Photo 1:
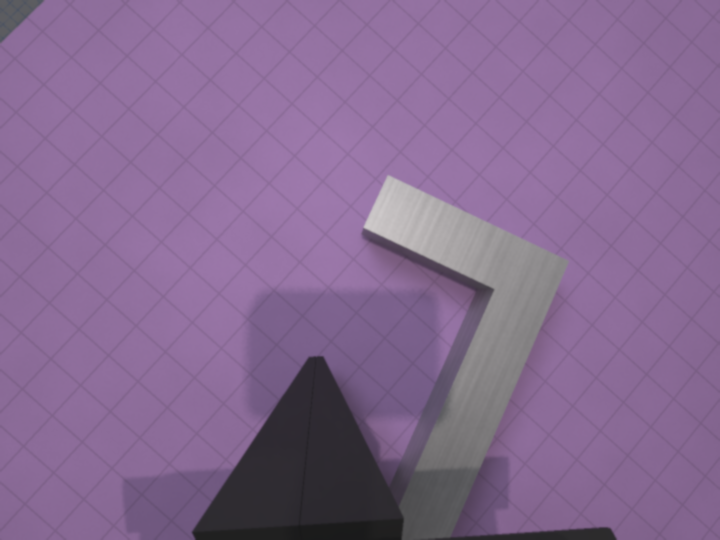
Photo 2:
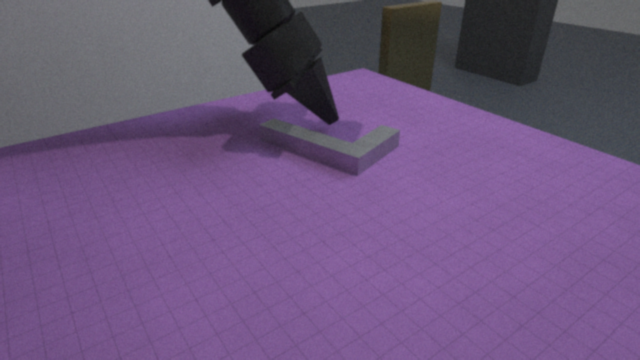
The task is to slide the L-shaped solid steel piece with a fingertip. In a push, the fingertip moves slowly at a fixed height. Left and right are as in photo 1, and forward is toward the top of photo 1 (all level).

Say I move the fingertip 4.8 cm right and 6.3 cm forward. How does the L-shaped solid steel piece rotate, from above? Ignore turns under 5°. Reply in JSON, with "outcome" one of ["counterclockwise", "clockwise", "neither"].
{"outcome": "clockwise"}

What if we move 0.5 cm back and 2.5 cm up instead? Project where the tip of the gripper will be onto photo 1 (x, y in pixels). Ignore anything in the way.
[311, 400]
